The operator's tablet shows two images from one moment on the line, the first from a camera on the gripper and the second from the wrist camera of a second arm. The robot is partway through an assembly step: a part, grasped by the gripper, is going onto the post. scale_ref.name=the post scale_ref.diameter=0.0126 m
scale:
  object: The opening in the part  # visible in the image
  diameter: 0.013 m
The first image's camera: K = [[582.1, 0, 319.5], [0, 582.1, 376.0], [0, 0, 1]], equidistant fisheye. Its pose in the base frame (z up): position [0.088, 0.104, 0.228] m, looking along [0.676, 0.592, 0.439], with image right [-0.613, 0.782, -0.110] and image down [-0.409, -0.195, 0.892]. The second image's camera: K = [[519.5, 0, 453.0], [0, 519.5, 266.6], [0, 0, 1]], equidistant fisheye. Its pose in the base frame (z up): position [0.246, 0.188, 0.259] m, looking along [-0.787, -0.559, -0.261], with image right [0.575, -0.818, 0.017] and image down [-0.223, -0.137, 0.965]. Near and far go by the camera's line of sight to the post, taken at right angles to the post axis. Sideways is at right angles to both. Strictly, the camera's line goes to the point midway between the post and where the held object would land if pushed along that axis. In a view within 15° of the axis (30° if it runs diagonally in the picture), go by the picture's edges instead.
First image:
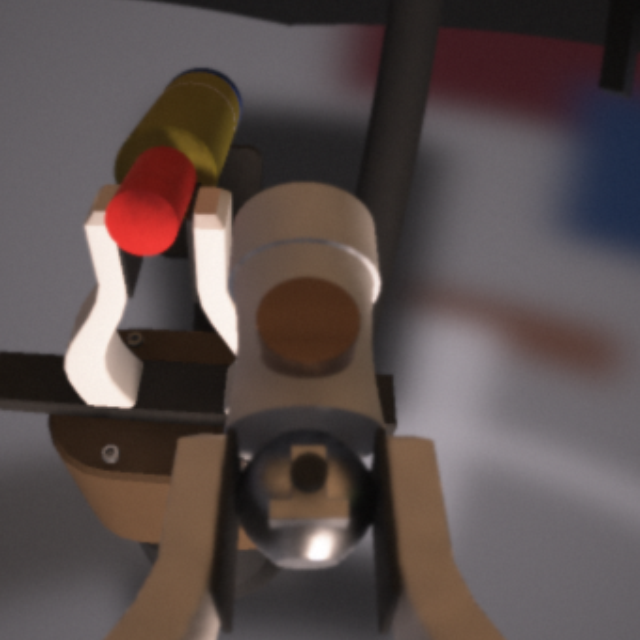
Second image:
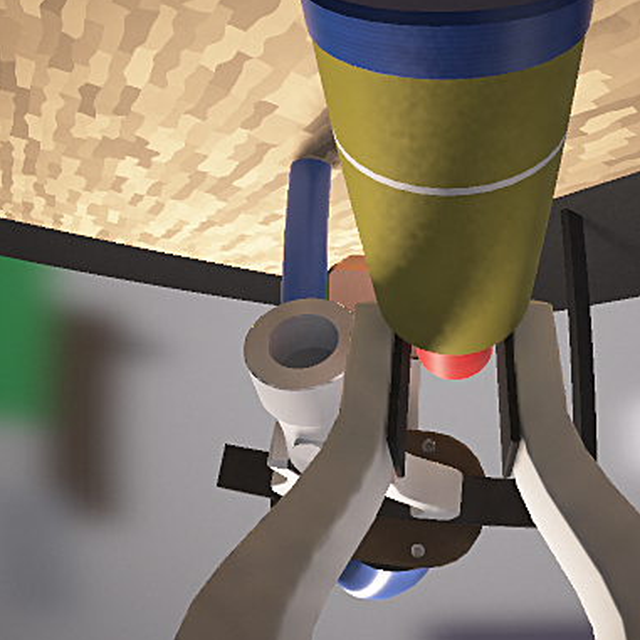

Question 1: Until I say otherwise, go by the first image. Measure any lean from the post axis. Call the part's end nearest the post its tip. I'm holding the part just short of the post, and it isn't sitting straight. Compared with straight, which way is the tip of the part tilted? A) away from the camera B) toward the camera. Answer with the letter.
B
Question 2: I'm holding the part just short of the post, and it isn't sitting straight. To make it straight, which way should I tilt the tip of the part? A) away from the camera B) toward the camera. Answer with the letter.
A
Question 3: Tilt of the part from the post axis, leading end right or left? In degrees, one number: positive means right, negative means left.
-6
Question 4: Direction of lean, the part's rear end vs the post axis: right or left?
right
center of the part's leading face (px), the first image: [303, 232]
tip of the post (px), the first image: [140, 223]
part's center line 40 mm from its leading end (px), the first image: [305, 482]
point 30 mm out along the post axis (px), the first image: [87, 343]
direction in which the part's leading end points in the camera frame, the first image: [-0.02, -0.88, 0.48]
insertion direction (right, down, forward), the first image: [-0.01, -0.70, 0.72]
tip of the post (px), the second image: [454, 343]
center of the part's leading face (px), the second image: [302, 340]
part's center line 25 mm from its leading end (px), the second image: [324, 418]
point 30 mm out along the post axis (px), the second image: [455, 400]
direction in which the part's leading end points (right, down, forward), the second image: [0.03, -0.77, -0.64]
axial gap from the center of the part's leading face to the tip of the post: 3 mm
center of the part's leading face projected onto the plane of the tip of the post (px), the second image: [297, 331]
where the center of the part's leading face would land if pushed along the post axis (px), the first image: [303, 222]
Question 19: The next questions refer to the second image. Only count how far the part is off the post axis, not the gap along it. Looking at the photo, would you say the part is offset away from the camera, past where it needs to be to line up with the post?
Yes
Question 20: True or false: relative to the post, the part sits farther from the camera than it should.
True
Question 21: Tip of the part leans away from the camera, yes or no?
Yes
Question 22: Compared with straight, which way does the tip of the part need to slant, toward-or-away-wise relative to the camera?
Toward the camera
